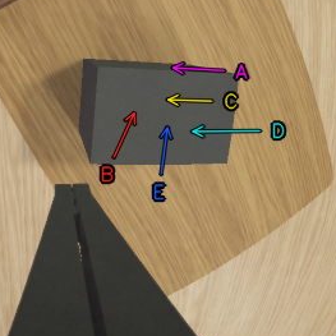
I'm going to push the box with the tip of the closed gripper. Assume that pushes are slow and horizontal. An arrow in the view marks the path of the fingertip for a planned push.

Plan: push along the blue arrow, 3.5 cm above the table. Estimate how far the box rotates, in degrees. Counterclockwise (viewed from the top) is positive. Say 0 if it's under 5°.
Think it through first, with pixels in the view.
The push goes from (161, 174) to (167, 127).
In the view, it goes mostly up.
The center of mass is at (150, 106).
The push's line passes right of the center of mass.
Pushing up, right of the center of mass, turns it counterclockwise.
Answer: 9
